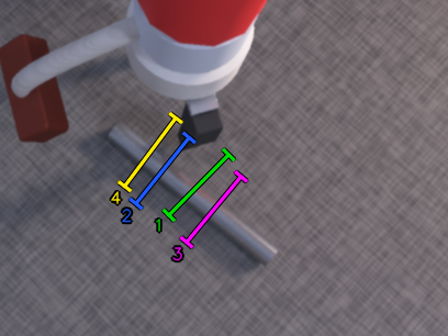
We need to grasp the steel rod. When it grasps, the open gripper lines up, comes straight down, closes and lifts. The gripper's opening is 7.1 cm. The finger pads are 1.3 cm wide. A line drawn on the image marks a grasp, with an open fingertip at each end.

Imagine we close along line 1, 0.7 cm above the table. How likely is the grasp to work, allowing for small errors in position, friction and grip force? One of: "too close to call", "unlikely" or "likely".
likely
